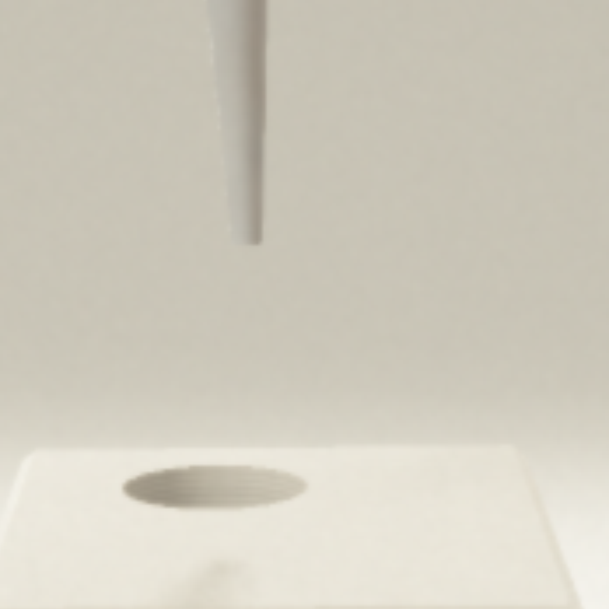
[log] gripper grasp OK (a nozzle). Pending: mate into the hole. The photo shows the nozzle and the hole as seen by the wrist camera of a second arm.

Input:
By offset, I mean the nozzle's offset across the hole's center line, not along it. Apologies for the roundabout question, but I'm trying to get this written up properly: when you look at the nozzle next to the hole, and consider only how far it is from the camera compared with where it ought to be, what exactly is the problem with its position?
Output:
It's too close to the camera

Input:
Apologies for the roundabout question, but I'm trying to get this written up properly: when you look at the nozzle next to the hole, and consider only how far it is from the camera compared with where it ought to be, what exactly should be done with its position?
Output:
Move it farther from the camera

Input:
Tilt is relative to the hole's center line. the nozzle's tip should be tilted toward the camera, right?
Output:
no

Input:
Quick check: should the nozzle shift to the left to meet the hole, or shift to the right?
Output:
It should shift to the left.

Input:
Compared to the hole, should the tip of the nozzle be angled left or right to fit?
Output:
Left.
